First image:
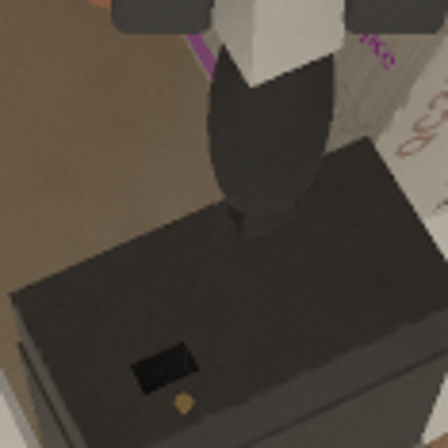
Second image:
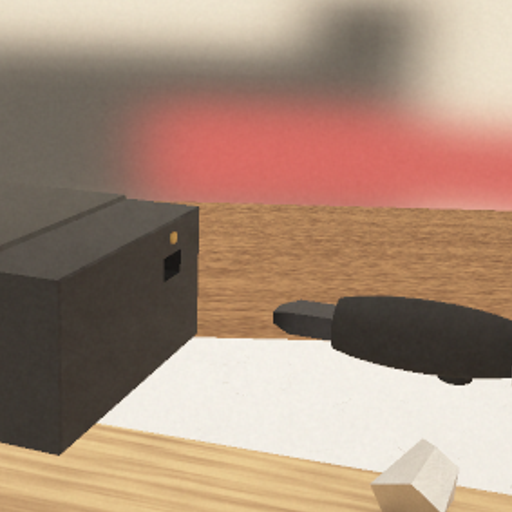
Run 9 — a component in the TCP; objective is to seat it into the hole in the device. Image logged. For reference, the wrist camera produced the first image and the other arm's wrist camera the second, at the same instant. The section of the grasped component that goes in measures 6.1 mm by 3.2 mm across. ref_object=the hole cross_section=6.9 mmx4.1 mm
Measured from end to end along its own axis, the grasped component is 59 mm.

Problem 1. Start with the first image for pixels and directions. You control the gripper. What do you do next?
Shift the component 10 mm left and 7 mm towards the camera. Then slide it straight in.
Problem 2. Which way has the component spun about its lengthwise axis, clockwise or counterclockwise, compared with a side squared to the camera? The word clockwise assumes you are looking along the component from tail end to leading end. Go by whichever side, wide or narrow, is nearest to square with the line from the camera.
Counterclockwise
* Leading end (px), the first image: (261, 226)
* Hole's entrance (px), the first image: (164, 367)
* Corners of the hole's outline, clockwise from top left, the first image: (129, 365), (184, 340), (200, 370), (145, 395)
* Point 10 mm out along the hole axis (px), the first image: (162, 332)
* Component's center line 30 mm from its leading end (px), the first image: (275, 59)
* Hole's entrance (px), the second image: (172, 265)
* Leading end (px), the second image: (276, 313)
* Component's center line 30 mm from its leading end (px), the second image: (489, 346)
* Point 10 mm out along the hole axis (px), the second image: (228, 273)
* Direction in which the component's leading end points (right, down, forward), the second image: [-0.94, -0.10, 0.33]
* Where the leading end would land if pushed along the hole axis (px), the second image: (140, 293)
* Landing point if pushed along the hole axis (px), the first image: (254, 316)
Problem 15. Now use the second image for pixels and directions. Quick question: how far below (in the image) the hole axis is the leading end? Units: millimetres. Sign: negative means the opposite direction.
5
